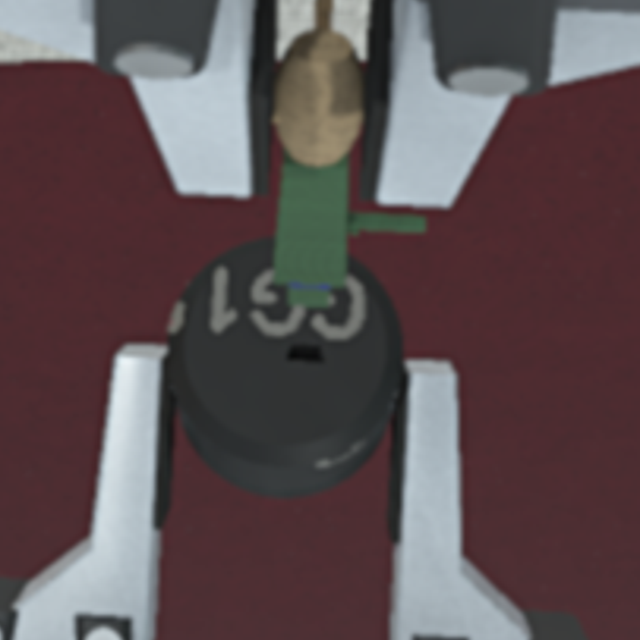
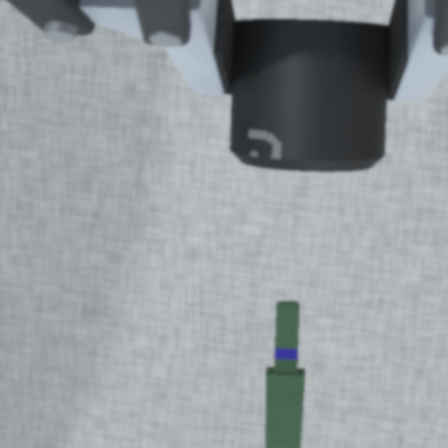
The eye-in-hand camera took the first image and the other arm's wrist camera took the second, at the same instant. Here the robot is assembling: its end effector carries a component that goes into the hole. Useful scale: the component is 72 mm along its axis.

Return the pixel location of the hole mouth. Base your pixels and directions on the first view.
(305, 352)
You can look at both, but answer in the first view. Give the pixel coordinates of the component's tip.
(308, 298)
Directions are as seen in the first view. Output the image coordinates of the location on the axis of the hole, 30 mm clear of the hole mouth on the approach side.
(309, 287)
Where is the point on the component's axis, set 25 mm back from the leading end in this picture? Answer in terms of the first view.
(312, 231)
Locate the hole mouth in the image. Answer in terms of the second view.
(293, 163)
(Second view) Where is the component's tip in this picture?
(288, 302)
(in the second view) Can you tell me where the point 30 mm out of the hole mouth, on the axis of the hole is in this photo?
(287, 326)
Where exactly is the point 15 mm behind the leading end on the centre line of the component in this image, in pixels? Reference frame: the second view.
(285, 383)
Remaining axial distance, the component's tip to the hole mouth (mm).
25 mm
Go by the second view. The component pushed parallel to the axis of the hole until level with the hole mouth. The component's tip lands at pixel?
(293, 163)
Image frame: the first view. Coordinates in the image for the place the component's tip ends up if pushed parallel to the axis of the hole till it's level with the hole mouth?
(305, 352)
